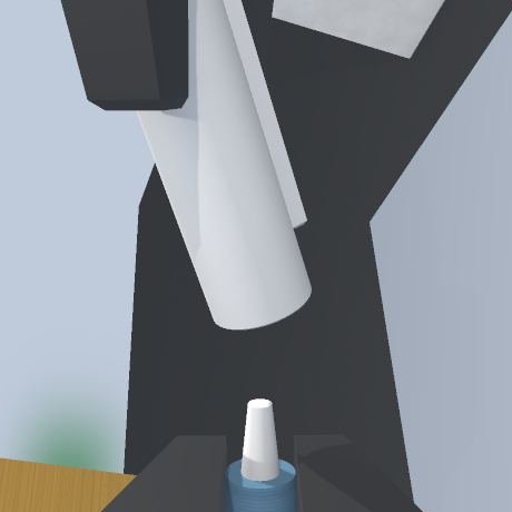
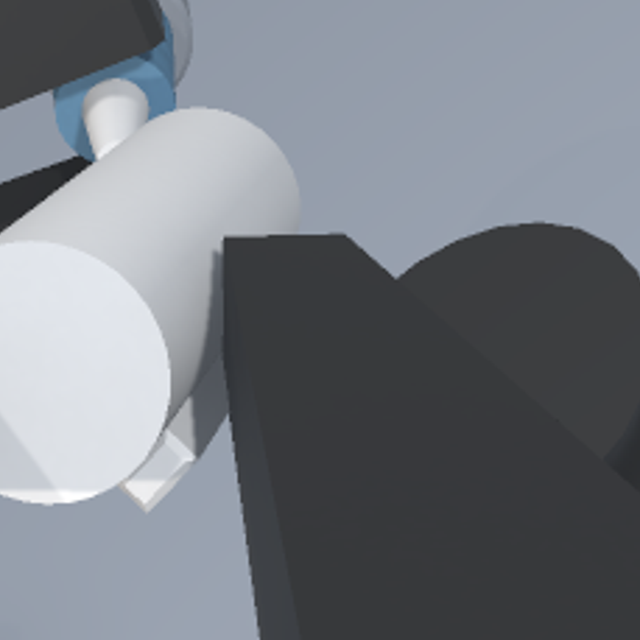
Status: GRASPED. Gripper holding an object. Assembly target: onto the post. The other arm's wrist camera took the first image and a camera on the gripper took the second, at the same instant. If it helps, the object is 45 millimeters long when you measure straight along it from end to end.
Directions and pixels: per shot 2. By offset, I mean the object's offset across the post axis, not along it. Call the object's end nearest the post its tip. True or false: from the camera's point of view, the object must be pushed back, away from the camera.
True

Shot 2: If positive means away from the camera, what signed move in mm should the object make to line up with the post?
+1.3 mm

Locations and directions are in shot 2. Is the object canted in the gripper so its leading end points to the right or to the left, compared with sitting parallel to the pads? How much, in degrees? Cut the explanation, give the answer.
Right, 15°

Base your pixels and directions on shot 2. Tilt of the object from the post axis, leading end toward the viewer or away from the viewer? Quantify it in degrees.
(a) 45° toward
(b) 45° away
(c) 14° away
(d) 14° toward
c

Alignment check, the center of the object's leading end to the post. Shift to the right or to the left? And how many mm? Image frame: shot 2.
Left, 6.2 mm

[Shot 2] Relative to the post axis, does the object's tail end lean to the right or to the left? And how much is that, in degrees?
Left, 14°

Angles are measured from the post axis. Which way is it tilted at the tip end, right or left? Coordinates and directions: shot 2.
right
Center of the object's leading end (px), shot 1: (262, 304)
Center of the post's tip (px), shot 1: (259, 403)
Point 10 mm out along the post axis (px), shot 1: (259, 337)
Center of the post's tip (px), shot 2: (118, 160)
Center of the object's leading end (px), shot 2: (202, 205)
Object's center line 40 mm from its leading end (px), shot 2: (62, 348)
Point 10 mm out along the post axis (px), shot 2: (121, 211)
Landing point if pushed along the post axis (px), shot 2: (192, 138)
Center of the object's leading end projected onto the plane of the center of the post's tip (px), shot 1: (263, 387)

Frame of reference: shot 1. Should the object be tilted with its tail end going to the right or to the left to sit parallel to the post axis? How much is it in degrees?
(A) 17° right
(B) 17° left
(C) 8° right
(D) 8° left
A

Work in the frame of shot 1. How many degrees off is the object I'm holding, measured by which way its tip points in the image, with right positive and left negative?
17°

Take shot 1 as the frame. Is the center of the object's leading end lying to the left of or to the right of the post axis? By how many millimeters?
Right, 0.5 mm

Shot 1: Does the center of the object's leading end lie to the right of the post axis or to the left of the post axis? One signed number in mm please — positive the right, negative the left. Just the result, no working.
+0.5
